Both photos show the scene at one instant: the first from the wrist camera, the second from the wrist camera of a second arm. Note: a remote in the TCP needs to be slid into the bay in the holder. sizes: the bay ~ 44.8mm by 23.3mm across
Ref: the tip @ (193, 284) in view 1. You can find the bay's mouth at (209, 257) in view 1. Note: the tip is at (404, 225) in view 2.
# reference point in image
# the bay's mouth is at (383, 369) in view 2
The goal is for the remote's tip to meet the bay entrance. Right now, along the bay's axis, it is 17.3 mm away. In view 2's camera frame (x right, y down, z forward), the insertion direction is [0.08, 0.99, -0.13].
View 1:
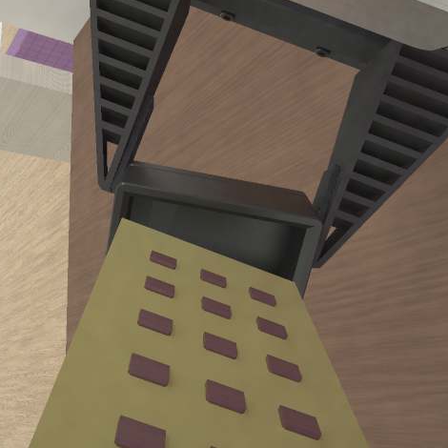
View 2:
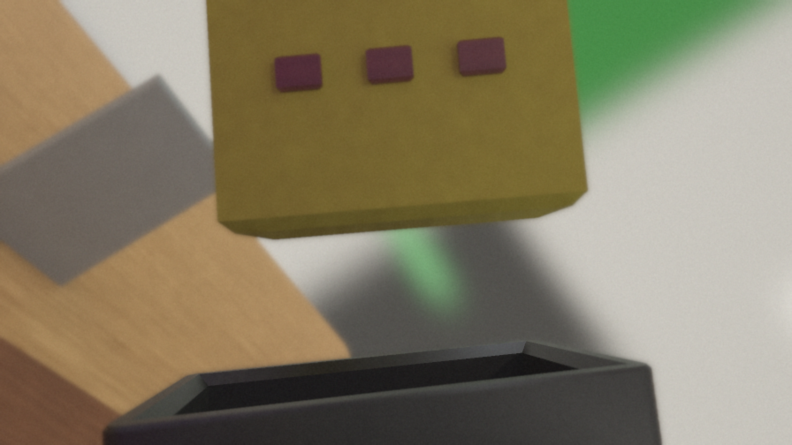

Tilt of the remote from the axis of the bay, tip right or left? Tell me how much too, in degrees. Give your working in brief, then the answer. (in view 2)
Tip at (404, 225)
20 mm back along its center line: (391, 71)
If it were straight, that would be at (392, 74)
The difference has a component of 0.7 px left
At about 7.72 px/mm, that's 0.7 / 7.72 = 0.1 mm
Its tail end leans asin(0.1 / 20) = 0° that way
Final answer: 0 degrees
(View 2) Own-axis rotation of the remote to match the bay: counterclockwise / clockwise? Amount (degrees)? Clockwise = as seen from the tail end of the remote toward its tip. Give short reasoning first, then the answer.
Across its tip, its midline runs from (256, 237) to (553, 213)
Matched to the bay, that would run from (250, 236) to (542, 215)
So it's rolled about 11° clockwise
Final answer: 11 degrees counterclockwise
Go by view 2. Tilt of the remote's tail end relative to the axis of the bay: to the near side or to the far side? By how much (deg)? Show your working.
If it were straight, the remote would be seen about 97° from end-on
It's seen about 94° from end-on
Its tail end leans 97 - 94 = 3° to the near side, so its tip points to the far side
Final answer: 3 degrees to the near side
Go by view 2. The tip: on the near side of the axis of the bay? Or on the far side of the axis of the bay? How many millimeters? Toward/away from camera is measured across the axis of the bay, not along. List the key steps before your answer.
View 2: tip at (404, 225), bay at (383, 369)
View 1: tip at (193, 284), bay at (209, 257)
Let g be the gap along the axis, d the offset away from view 2's camera, and s the offset to the right in view 2
s ≈ 3.9 mm
In view 2 it looks 17.1 mm out along the axis: 0.99 g + 0.15 d = 17.1
In view 1 it looks 6.0 mm out along the axis: 0.4 g + 0.85 d - 0.34 s = 6.0
Solving: g = 17.2 mm, d = 0.5 mm
Final answer: 0.5 mm to the far side
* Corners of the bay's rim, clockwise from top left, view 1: (128, 197), (307, 230), (285, 312), (115, 282)
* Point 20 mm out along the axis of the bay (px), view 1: (210, 294)
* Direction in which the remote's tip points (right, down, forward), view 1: [0.02, -0.28, 0.96]
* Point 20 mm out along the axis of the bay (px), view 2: (371, 205)
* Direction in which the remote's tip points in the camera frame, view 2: [0.08, 0.99, -0.08]
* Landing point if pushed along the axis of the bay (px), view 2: (415, 366)
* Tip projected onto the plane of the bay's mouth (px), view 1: (194, 253)
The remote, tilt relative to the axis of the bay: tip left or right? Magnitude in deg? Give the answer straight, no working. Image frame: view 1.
1 degree left
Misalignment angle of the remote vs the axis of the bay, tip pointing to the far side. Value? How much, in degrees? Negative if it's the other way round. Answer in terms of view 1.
3
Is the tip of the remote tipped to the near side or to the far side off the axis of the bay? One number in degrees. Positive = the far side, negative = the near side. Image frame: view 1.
3
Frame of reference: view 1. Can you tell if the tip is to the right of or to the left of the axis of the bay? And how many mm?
3.8 mm left
